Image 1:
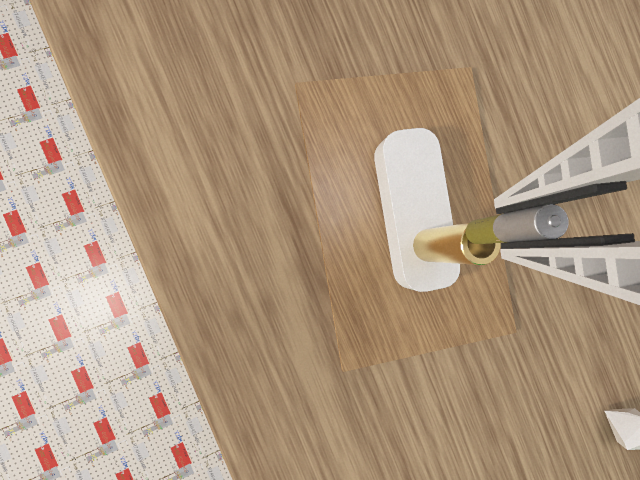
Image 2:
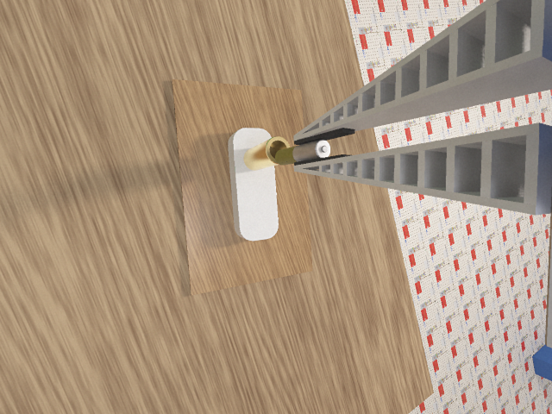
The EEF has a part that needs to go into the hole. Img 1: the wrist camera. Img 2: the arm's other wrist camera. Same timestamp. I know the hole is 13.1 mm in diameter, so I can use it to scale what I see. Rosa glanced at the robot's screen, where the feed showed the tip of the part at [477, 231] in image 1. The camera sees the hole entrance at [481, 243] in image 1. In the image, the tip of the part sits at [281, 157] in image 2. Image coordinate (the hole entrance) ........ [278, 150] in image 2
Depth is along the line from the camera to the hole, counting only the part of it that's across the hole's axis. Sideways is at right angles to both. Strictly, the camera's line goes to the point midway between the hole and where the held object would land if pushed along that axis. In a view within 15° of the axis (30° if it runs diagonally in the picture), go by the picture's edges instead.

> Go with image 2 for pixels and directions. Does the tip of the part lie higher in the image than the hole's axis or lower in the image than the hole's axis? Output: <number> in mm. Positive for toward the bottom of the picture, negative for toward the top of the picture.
5
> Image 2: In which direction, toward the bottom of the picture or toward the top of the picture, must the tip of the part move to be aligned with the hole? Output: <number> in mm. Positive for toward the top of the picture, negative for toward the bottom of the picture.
5
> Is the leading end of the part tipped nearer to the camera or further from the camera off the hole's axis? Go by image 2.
Nearer
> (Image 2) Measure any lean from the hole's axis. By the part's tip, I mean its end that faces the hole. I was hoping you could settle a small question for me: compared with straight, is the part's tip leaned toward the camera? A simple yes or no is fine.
Yes
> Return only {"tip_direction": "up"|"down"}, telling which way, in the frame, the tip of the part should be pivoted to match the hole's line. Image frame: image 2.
{"tip_direction": "down"}
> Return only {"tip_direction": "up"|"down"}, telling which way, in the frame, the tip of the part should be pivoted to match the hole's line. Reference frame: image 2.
{"tip_direction": "down"}
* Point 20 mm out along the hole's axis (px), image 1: [515, 241]
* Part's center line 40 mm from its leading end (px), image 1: [542, 222]
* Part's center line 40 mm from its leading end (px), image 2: [318, 150]
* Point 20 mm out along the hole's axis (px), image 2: [292, 145]
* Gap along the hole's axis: 1 mm
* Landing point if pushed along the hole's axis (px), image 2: [281, 157]
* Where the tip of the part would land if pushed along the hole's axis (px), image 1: [476, 232]
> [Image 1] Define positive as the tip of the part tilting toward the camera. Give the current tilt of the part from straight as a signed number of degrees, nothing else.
-6
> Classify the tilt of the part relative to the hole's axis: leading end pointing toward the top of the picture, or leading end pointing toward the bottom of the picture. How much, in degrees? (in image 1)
Down, 1°
